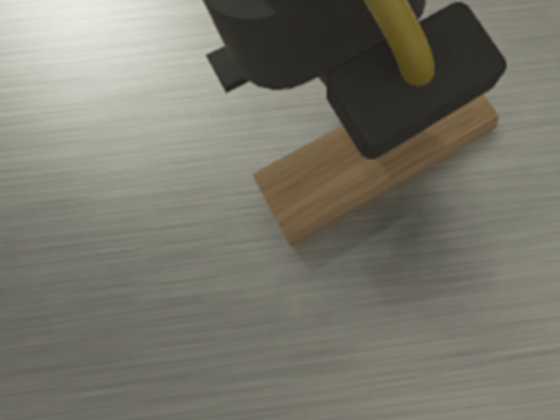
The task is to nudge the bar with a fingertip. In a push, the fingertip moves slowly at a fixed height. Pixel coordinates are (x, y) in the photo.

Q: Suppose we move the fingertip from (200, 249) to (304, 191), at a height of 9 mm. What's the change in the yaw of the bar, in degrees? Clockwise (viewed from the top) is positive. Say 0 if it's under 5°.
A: 0
